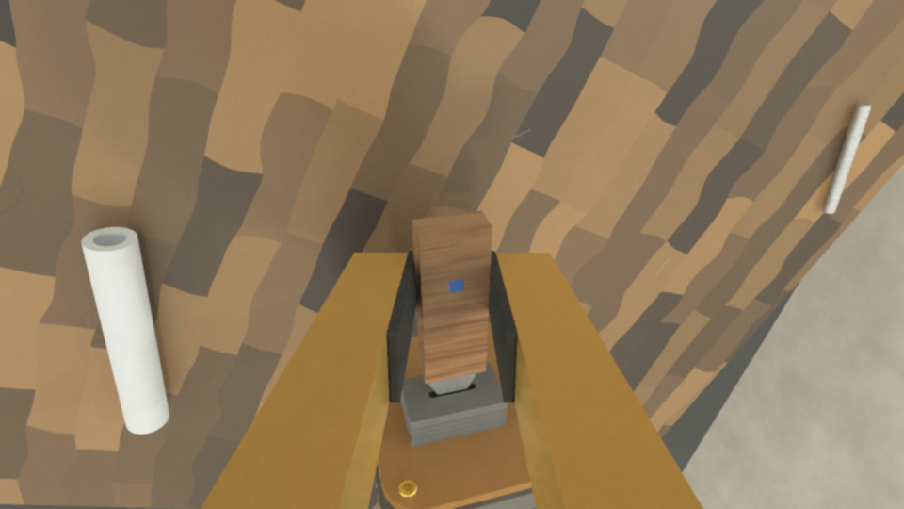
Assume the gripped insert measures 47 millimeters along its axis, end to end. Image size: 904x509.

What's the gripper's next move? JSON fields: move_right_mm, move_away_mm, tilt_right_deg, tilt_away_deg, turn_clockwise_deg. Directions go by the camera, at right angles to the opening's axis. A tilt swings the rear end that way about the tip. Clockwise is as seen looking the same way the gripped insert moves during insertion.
{"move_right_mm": 0.0, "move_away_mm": -0.1, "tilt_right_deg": 0, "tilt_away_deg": 0, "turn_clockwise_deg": 0}
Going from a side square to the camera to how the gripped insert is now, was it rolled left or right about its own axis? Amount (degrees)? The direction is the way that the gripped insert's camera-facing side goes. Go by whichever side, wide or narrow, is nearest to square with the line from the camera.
Right, 15°
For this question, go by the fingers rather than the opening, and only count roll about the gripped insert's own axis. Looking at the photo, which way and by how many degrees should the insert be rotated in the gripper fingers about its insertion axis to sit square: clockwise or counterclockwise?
clockwise, 15°
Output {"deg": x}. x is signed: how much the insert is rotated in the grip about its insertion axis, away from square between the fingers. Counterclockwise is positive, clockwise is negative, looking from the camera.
{"deg": 15}
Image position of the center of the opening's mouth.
[452, 390]
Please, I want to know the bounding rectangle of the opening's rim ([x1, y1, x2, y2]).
[427, 382, 476, 398]
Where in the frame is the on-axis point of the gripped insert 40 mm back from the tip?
[451, 253]
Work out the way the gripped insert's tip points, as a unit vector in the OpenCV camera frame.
[0.00, 0.84, 0.55]
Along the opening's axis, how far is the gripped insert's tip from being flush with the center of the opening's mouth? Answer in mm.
0.2 mm
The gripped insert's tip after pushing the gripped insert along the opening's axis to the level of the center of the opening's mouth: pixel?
[452, 390]
